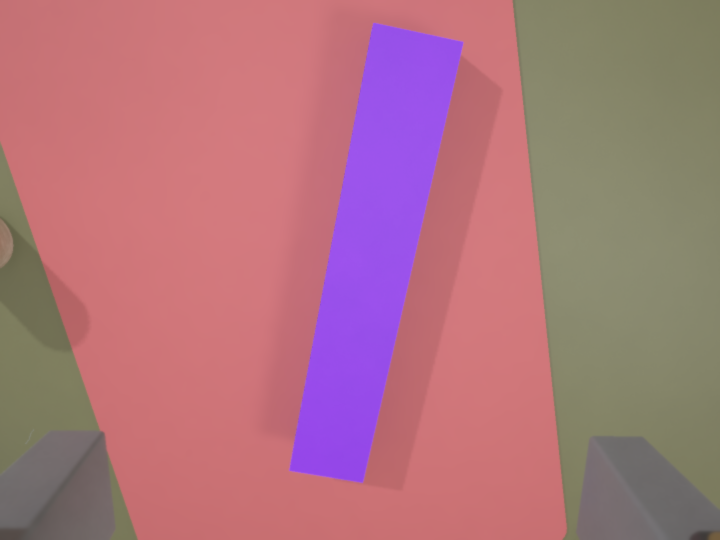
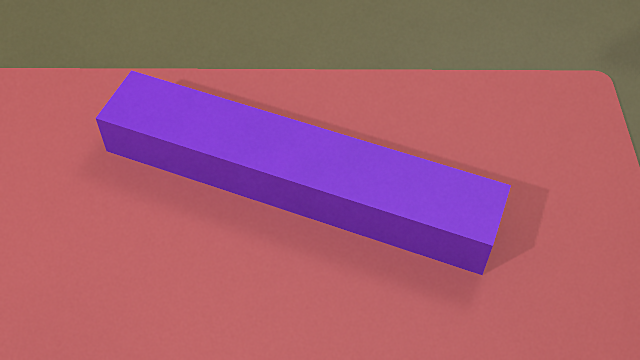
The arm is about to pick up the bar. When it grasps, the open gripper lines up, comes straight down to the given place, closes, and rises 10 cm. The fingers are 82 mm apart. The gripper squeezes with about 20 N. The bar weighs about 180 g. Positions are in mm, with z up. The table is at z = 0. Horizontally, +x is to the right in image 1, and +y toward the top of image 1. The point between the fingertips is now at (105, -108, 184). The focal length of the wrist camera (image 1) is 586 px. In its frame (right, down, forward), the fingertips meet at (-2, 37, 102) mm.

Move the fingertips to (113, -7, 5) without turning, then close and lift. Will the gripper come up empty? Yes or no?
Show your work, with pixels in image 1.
Open fingertips: (273, 7) and (468, 11)
Their height above the table: 5 mm
Way in: clear.
The fingers overlap it by 22 mm from their tips.
They only catch its edge, so the first finger pushes it aside.
Answer: Yes

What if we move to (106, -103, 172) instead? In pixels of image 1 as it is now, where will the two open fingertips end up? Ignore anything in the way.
(136, 417) and (567, 422)

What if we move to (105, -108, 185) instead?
(108, 486) and (584, 490)

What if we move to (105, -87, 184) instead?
(94, 366) and (596, 373)

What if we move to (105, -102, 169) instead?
(136, 404) and (557, 409)

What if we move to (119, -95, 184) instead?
(188, 413) and (675, 419)

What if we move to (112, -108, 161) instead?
(187, 414) and (575, 419)
